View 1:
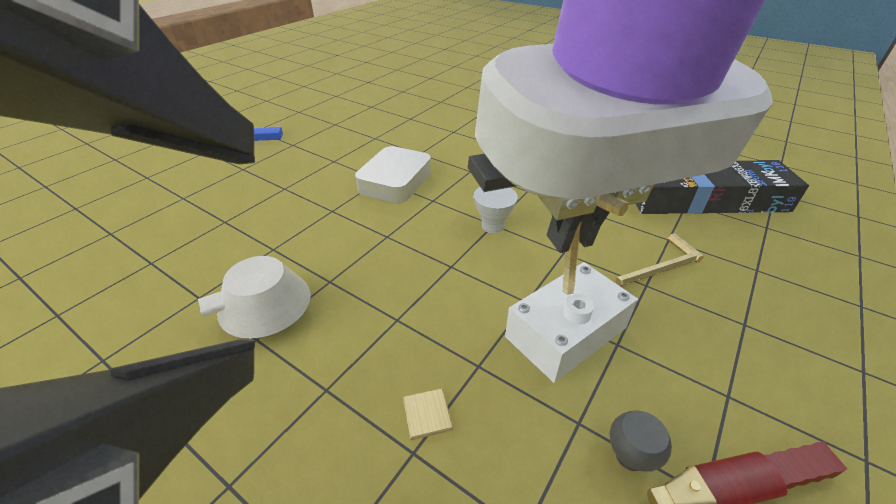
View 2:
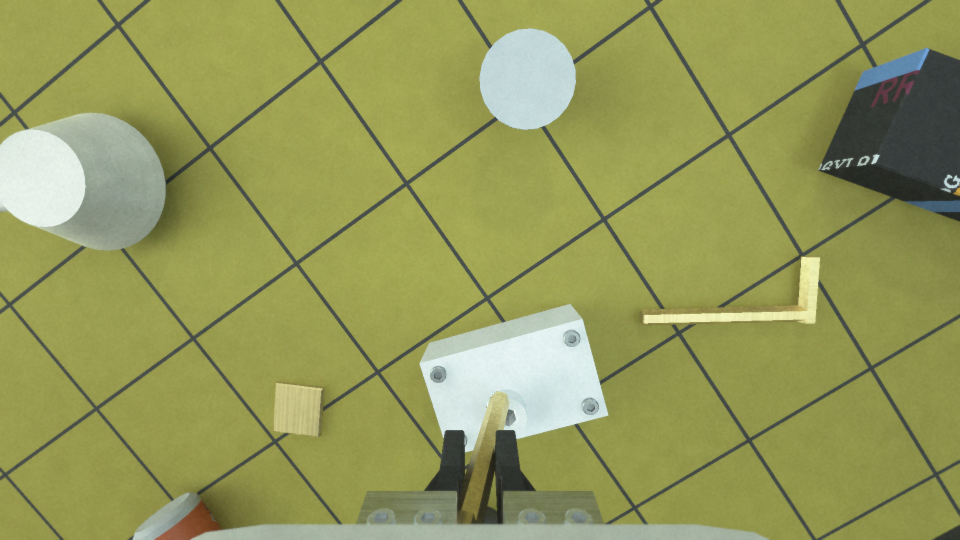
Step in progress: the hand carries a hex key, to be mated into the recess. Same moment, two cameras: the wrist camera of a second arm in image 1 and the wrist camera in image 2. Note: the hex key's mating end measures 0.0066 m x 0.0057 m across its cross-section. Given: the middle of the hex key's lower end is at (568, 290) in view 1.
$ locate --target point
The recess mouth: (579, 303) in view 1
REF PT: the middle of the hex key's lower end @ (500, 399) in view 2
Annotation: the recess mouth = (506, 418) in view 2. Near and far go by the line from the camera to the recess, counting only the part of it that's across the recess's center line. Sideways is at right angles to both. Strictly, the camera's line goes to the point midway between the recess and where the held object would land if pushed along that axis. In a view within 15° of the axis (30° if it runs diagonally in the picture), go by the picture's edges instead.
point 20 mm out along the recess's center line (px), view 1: (588, 275)
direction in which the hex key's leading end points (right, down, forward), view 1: [0.13, 0.73, 0.67]
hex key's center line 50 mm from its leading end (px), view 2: (475, 491)
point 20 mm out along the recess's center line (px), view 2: (508, 449)
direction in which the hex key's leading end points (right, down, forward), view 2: [0.16, -0.12, 0.98]
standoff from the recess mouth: 2.6 mm
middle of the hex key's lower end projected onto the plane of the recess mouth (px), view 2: (499, 396)
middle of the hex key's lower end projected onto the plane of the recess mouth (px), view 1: (567, 294)
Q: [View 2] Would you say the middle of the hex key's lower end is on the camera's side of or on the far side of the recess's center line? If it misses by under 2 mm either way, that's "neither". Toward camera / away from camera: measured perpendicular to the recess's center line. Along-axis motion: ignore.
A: camera's side
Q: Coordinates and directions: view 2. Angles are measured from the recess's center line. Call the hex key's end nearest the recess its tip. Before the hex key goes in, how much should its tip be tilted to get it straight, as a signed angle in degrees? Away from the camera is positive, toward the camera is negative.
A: -2°
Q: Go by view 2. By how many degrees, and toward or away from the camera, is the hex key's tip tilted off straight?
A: 2 degrees, away from the camera.
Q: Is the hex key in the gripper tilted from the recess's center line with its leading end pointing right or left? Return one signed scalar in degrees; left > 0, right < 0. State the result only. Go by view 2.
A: -7
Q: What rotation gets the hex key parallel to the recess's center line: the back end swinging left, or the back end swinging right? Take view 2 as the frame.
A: right
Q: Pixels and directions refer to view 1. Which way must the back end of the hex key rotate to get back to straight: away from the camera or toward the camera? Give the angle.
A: Away from the camera, 4°
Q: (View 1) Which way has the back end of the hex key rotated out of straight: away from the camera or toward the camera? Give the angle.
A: Toward the camera, 4°
